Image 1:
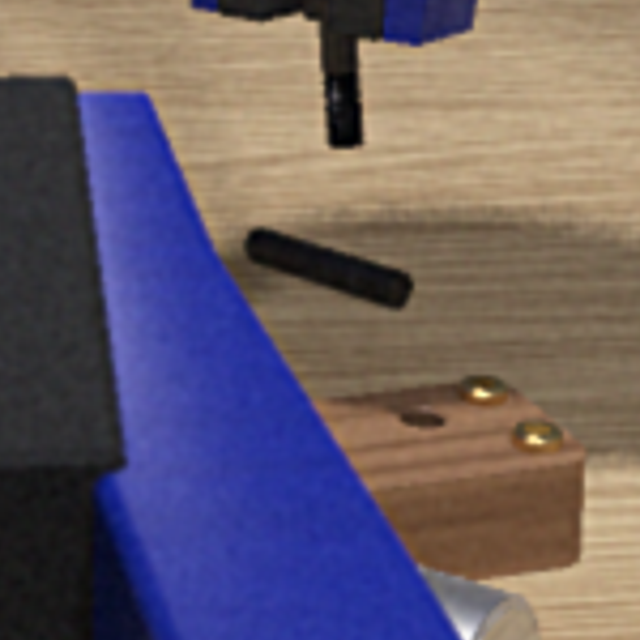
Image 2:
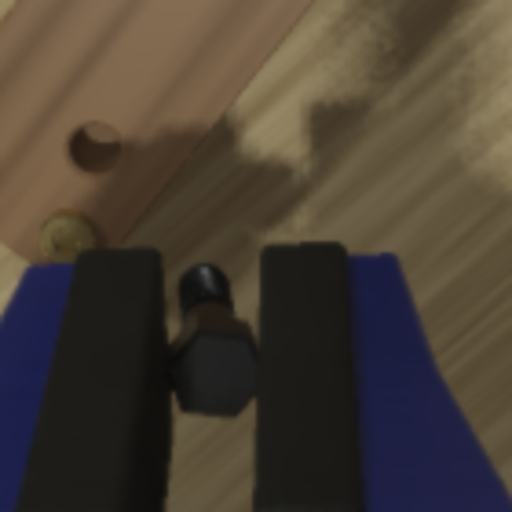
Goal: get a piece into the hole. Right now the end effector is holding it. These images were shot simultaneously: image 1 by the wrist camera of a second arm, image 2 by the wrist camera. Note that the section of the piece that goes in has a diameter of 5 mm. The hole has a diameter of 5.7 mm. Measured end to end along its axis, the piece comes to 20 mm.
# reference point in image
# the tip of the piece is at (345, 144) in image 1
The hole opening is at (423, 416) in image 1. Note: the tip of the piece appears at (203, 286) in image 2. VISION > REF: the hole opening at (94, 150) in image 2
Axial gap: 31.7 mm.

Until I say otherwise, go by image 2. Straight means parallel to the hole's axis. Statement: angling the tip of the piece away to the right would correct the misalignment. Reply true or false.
true
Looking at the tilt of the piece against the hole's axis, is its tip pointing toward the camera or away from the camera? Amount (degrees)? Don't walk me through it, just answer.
Away, 2 deg
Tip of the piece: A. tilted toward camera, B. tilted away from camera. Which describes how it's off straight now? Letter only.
B
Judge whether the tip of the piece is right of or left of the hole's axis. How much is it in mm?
Right, 14 mm
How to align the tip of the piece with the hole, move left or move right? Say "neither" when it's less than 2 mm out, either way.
Left
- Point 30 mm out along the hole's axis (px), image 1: (430, 184)
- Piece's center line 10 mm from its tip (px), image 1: (340, 66)
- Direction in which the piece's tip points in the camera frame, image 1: [0.08, 0.99, 0.14]
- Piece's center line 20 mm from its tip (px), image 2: (216, 375)
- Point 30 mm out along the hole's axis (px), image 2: (60, 249)
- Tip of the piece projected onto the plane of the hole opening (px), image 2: (217, 176)
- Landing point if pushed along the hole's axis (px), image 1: (339, 382)
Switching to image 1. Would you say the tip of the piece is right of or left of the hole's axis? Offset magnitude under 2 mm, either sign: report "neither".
Left
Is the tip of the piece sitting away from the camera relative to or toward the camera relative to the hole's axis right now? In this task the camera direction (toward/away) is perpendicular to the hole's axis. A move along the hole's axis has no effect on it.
Away
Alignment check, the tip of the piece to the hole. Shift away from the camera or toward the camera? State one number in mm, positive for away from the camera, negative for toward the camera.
-9
